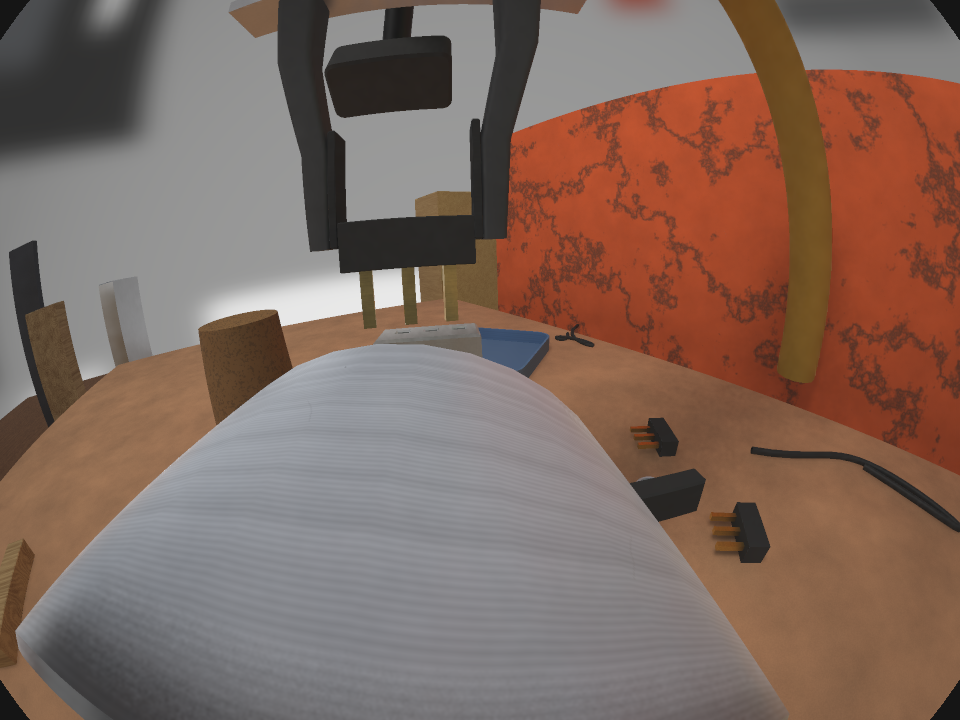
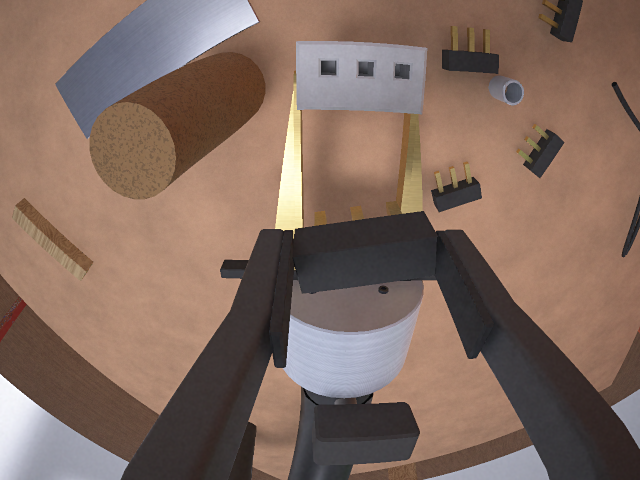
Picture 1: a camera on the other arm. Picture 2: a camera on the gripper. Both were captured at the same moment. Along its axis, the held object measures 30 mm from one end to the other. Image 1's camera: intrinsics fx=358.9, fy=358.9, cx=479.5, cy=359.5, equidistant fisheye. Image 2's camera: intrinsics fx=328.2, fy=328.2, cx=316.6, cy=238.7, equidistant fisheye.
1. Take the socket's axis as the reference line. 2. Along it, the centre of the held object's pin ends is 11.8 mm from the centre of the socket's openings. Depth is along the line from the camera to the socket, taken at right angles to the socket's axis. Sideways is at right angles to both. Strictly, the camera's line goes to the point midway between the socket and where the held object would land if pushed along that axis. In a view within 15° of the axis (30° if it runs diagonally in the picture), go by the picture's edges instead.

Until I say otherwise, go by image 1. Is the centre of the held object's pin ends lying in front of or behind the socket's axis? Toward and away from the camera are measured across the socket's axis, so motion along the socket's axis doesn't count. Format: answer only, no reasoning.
In front
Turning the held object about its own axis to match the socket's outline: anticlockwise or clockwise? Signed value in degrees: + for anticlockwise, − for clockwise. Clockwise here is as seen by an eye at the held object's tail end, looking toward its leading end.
-9
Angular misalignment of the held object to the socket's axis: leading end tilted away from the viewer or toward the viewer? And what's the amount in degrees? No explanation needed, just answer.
Away, 1 deg
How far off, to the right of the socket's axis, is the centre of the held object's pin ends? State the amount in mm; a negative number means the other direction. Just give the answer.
-7
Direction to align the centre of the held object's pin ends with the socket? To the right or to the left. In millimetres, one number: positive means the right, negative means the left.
+7
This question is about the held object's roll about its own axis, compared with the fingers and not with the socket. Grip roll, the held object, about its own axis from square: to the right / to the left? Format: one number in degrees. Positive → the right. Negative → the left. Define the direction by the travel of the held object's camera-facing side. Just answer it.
+9
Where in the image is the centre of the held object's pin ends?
[411, 323]
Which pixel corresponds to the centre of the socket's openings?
[430, 329]
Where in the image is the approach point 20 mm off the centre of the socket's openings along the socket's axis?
[427, 282]
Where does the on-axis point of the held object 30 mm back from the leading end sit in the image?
[405, 220]
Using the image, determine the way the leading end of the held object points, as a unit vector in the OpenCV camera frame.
[0.03, 0.95, 0.31]
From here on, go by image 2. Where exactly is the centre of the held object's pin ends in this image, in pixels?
[356, 211]
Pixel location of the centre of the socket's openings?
[366, 69]
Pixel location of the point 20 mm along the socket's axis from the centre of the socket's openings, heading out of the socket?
[375, 72]
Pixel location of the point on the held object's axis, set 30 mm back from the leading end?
[367, 266]
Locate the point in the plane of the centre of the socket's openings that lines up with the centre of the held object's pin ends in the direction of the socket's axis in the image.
[353, 196]
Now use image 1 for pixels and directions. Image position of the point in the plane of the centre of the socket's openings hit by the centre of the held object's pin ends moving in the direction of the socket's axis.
[415, 361]
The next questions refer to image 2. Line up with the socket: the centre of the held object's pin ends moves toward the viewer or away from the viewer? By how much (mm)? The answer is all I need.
Toward, 41 mm
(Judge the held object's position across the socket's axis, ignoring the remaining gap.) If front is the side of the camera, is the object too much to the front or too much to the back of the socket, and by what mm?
Too much to the back, 41 mm.
